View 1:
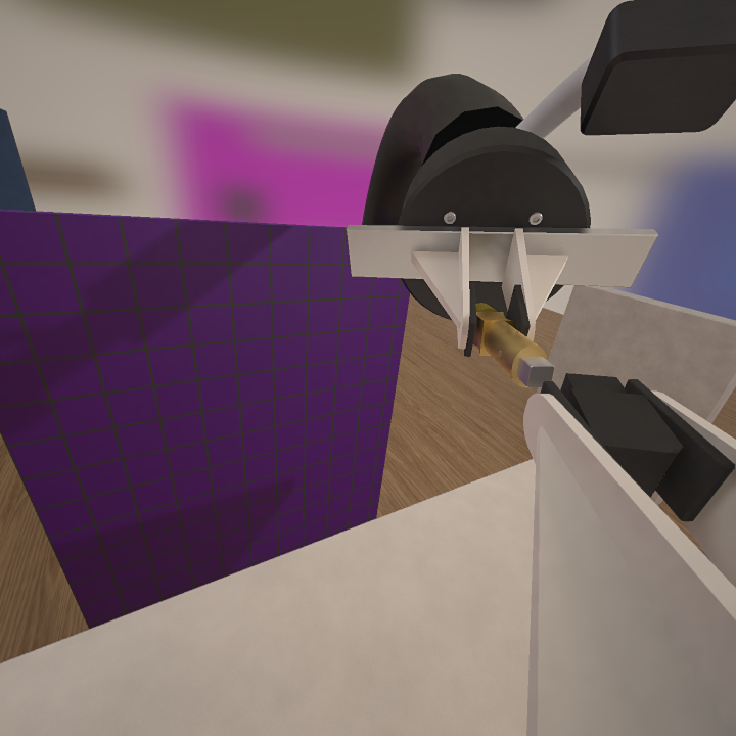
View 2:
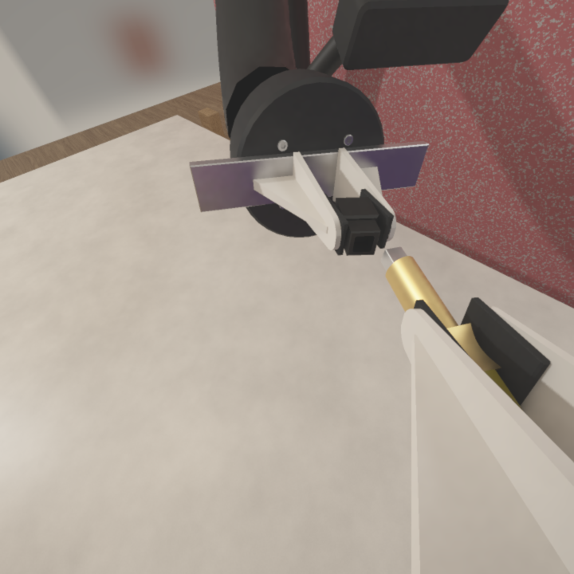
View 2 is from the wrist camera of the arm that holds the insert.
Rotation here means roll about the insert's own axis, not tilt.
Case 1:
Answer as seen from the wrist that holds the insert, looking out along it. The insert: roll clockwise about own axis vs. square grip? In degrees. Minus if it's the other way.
1

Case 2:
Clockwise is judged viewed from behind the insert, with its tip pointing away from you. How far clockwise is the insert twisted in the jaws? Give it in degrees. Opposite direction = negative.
1

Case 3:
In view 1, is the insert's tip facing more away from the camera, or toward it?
Toward
